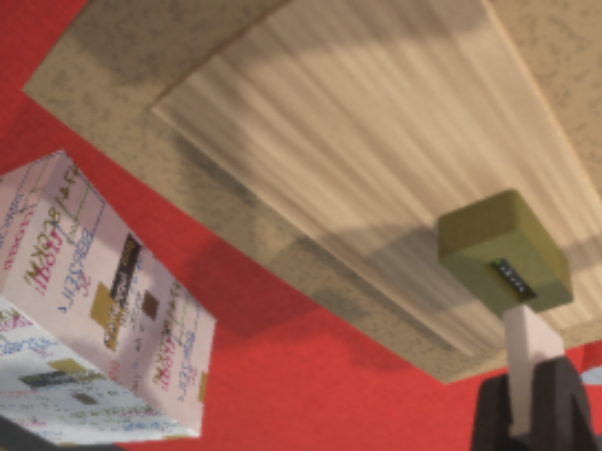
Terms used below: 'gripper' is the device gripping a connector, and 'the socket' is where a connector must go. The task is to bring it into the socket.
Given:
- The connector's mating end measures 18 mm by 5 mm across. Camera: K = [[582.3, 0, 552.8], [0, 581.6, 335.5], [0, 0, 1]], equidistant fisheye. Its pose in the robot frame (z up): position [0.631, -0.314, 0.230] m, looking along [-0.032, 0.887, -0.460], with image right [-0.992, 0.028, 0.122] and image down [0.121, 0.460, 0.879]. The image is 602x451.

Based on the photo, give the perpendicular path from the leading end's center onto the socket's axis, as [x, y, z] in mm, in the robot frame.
[3.8, 3.5, 0.0]
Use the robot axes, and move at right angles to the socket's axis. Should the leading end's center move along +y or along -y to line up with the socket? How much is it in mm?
+y, 3.5 mm
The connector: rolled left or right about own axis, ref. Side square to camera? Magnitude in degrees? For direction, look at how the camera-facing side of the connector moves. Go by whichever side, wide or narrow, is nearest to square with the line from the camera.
left, 23°
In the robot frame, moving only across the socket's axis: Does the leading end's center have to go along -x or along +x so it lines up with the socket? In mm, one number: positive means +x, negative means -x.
3.8
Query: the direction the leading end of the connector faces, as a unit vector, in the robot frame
[0.00, 0.00, -1.00]
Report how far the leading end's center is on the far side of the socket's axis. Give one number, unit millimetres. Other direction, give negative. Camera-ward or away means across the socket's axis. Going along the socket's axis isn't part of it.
-3.6
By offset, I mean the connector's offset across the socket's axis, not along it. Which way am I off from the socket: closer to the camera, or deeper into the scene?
Closer to the camera.
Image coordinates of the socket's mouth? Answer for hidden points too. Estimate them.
(511, 282)
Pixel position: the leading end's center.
(533, 325)
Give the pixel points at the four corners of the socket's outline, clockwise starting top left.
(480, 265), (503, 257), (538, 296), (517, 303)
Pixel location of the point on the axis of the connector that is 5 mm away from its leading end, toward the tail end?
(536, 347)
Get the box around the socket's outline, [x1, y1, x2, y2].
[480, 257, 538, 303]
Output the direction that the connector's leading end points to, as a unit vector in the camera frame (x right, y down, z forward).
[-0.12, -0.88, 0.46]
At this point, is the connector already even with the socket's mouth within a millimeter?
no
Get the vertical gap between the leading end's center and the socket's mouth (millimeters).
13.4 mm
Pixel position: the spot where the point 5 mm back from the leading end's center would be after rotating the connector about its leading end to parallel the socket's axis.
(536, 347)
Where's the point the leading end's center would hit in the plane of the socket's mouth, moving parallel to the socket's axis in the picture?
(527, 271)
